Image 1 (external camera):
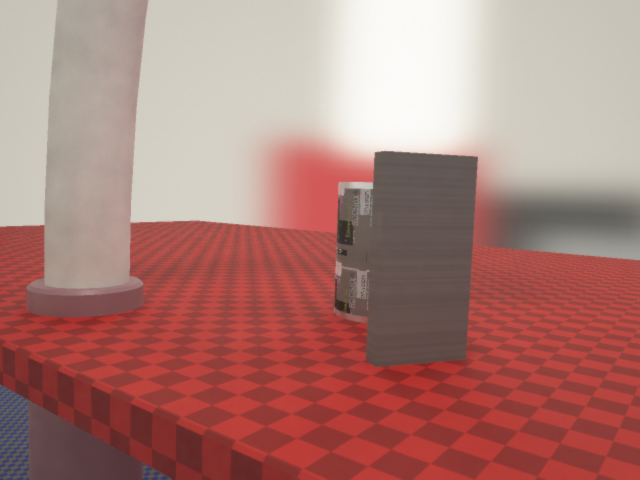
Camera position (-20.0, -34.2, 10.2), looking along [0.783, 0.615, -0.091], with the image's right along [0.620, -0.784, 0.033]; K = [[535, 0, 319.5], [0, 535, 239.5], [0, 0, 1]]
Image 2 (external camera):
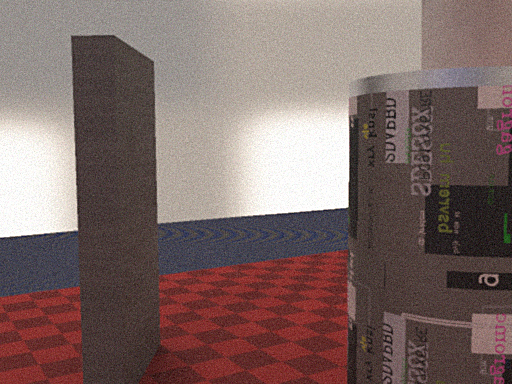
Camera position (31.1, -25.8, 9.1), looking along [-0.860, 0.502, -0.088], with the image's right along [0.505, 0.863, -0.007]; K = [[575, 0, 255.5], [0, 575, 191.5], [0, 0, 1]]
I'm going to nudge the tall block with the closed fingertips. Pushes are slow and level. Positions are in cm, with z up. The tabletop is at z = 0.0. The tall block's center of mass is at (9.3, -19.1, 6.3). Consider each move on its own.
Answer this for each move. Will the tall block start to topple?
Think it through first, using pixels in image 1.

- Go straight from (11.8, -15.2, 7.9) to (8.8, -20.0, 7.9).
Center of mass: (421, 258)
Path: (389, 227) to (433, 234)
The push is 7.9 cm up, and the edge of the base is 0.7 cm past the center of mass.
Tipping takes table friction over about 0.1, and most tables have more.
Answer: Yes

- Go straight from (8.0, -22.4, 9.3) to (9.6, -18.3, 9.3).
Center of mass: (421, 258)
Path: (468, 212) to (415, 208)
The push is 9.3 cm up, and the edge of the base is 0.8 cm past the center of mass.
Tipping takes table friction over about 0.1, and most tables have more.
Answer: Yes
